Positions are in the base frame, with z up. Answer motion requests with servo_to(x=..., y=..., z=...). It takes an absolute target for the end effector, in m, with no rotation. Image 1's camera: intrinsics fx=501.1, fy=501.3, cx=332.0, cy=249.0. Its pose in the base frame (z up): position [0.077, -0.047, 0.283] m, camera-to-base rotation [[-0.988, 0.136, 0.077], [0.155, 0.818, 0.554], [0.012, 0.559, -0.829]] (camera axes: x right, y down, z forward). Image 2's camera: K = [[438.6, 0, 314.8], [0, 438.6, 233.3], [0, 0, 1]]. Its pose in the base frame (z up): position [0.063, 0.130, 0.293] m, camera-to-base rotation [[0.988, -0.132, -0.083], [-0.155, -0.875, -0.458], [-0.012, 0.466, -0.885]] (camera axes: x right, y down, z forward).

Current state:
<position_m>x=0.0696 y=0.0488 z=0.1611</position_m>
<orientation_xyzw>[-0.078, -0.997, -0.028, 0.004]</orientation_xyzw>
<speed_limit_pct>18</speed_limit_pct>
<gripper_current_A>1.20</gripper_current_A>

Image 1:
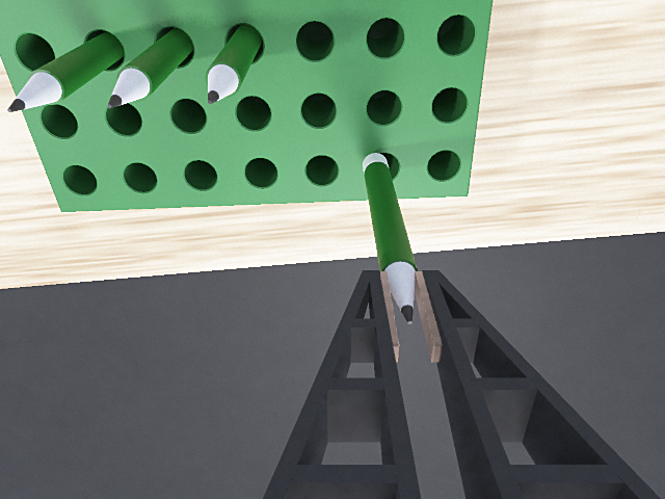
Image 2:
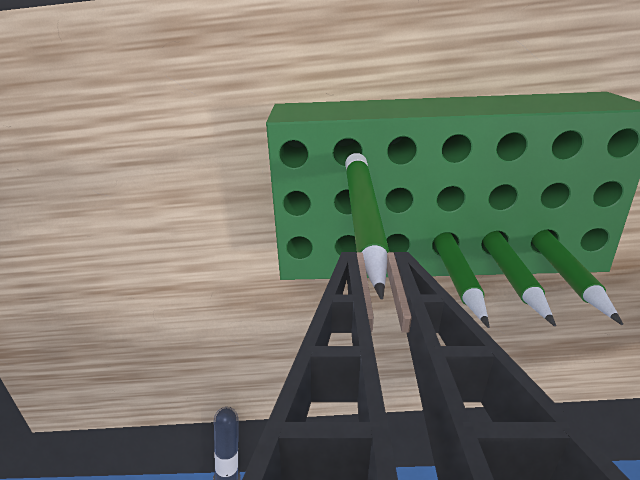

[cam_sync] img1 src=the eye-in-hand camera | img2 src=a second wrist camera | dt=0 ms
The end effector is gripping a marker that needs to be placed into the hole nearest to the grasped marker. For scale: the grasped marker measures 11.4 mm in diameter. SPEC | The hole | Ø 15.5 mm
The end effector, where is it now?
x=0.0696 y=0.0488 z=0.1611

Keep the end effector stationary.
servo_to(x=0.0696, y=0.0488, z=0.1611)
